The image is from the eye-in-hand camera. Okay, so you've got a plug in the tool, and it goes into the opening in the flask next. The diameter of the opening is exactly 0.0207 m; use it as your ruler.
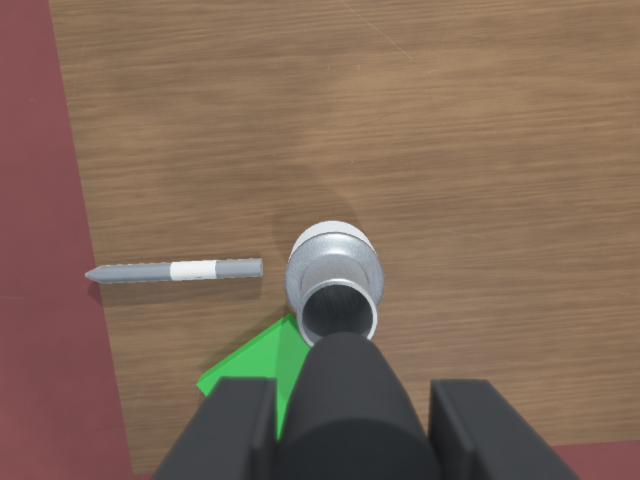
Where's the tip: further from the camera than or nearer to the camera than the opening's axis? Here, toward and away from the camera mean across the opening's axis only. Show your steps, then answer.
Tip at [344, 371], opening at [337, 318]
Gap along the axis ≈ 39.8 mm
Pushed straight in, it lands at [337, 304]
Its miss has a component of 14.0 px nearer to the camera
Scale that way ≈ 3.31 px/mm
Offset = 14.0 / 3.31 = 4.2 mm
Answer: Nearer

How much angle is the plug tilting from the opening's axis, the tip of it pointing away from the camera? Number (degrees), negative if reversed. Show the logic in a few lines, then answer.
If it were straight, the plug would be seen about 27° from end-on
It's seen about 27° from end-on
Its tail end leans 27 - 27 = 0°
Answer: 0
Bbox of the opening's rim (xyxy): [301, 284, 372, 352]
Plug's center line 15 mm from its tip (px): [348, 415]
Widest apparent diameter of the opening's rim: 71 px
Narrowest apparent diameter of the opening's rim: 67 px
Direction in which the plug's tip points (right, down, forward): [0.01, -0.17, 0.98]
